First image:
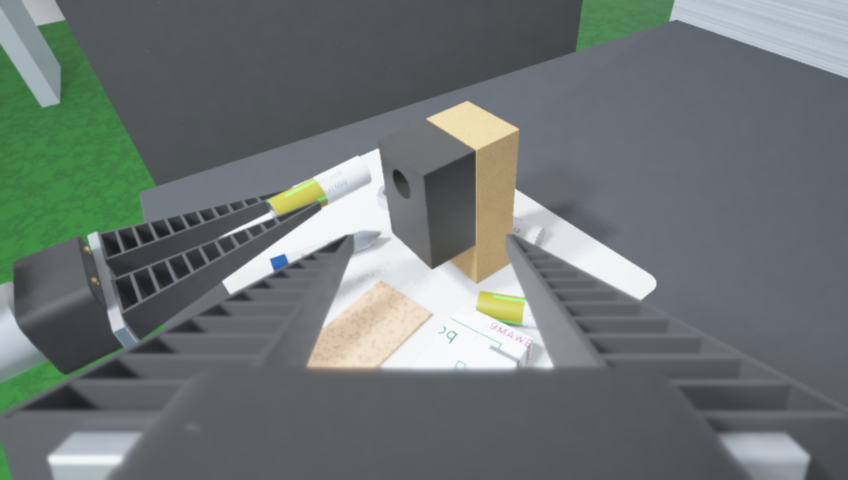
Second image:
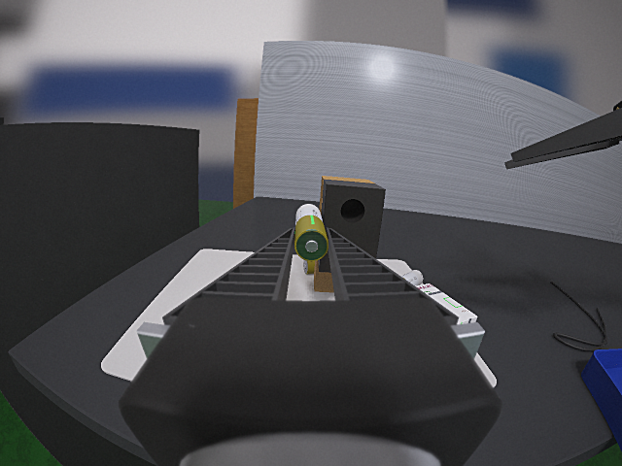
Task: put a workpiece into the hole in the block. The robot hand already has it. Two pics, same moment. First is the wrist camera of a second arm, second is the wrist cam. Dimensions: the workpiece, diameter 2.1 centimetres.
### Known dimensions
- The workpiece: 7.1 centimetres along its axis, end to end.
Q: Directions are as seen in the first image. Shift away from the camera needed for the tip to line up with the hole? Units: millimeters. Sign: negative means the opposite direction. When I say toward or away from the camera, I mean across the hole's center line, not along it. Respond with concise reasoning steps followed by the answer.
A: The first image: tip at [363, 170], hole at [401, 184]
The second image: tip at [308, 215], hole at [352, 211]
Let g be the gap along the axis, d the offset away from the first image's camera, and s the offset downward in the first image
s ≈ -19.5 mm
In the first image it looks 19.7 mm out along the axis: 0.92 g + 0.4 d + 0.01 s = 19.7
In the second image it looks -32.9 mm across the axis (right is positive): -1.0 d - 0.05 s = -32.9
Solving: g = 6.9 mm, d = 33.9 mm
=> -33.9
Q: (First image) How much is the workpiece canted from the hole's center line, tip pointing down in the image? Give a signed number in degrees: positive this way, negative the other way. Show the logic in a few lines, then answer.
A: Tip at [363, 170]
50 mm back along its center line: [301, 201]
If it were straight, that would be at [299, 198]
The difference has a component of 3.1 px down in the image
At about 1.52 px/mm, that's 3.1 / 1.52 = 2.0 mm
Its back end leans asin(2.0 / 50) = 2° that way, so its tip points up in the image
=> -2
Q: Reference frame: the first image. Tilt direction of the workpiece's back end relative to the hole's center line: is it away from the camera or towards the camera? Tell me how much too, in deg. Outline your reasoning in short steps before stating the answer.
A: If it were straight, the workpiece would be seen about 70° from end-on
It's seen about 69° from end-on
Its back end leans 70 - 69 = 1° towards the camera, so its tip points away from the camera
=> Towards, 1°
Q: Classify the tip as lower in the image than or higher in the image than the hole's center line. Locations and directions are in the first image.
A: Higher
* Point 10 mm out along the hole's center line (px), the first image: [388, 190]
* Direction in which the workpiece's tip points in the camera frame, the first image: [0.78, -0.48, 0.40]
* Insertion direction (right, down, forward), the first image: [0.80, -0.44, 0.40]
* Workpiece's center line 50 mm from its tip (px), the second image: [310, 235]
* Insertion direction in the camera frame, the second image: [-0.01, -0.29, 0.96]
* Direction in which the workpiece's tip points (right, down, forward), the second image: [-0.04, -0.32, 0.95]
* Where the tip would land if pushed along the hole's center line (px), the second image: [308, 214]
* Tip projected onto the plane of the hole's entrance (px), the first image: [372, 166]
